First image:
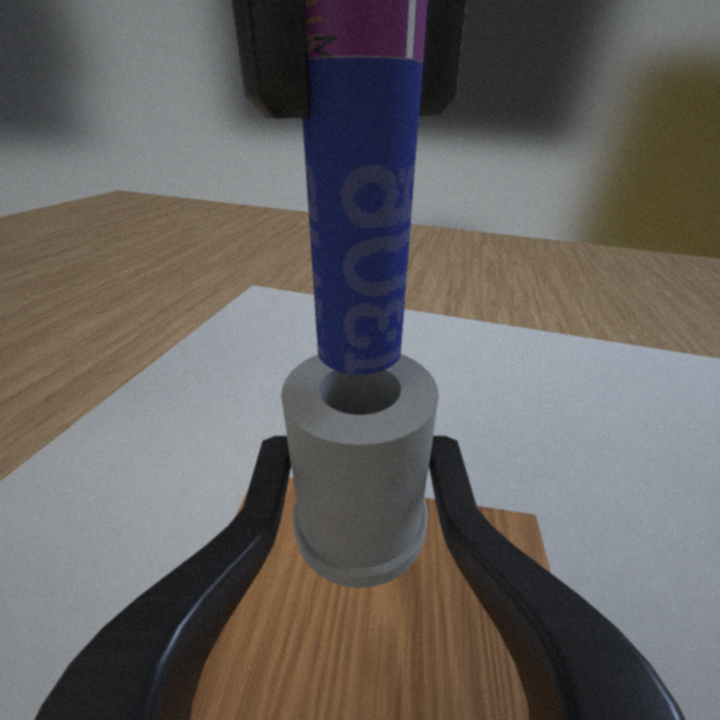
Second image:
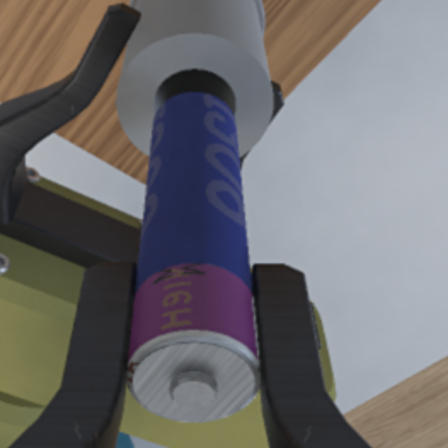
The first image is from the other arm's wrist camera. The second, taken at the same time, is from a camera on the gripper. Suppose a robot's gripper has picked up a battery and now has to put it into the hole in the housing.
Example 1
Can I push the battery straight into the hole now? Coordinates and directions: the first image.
Yes. It's lined up and straight, so slide it straight in.
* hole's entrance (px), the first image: (359, 387)
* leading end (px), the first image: (359, 352)
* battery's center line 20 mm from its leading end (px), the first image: (359, 234)
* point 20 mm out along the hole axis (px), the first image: (359, 284)
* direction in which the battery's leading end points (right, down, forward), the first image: [0.00, 0.83, 0.55]
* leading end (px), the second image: (194, 127)
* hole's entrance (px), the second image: (194, 105)
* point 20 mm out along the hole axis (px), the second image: (193, 172)
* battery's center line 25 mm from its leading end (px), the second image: (194, 225)
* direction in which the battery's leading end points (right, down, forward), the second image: [0.00, -0.52, 0.85]
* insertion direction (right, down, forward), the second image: [0.01, -0.52, 0.85]
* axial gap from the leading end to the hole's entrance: 7.6 mm
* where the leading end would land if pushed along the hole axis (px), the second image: (194, 104)
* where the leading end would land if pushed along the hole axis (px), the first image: (359, 386)
